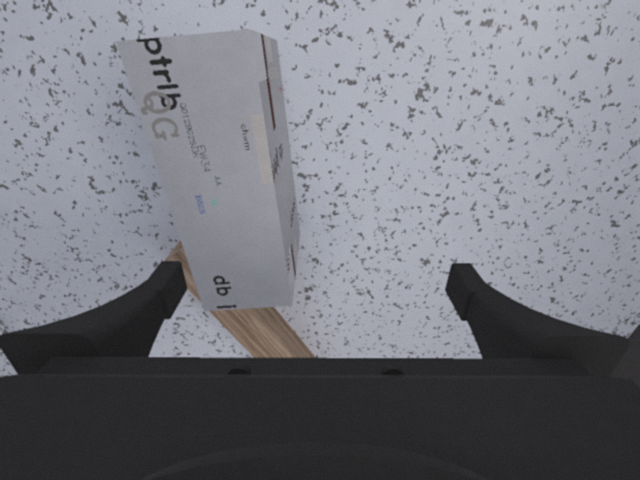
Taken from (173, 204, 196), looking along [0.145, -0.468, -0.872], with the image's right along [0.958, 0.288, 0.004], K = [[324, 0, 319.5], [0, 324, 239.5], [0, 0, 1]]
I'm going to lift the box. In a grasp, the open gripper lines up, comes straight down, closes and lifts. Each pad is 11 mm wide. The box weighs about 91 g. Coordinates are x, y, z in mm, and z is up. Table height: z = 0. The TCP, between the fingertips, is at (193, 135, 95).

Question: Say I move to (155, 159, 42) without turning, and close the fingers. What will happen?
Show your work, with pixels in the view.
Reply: Open fingertips: (147, 149) and (359, 151)
Their height above the table: 42 mm
Way in: clear.
The fingers overlap it by 33 mm from their tips.
Width at the pads: 43 mm
Once gripped, the pads press on it head-on.
Weight: about 91 g
Center of mass: (241, 172), 12 mm horizontally from the middle of where it's gripped
The pads can hold that.
Answer: It's held firmly, and lifts cleanly.

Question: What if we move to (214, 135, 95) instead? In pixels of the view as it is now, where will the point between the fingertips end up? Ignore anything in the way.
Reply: (368, 288)

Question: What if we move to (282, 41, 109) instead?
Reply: (431, 474)

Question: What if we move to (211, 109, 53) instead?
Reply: (336, 276)

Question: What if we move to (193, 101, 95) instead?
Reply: (294, 336)
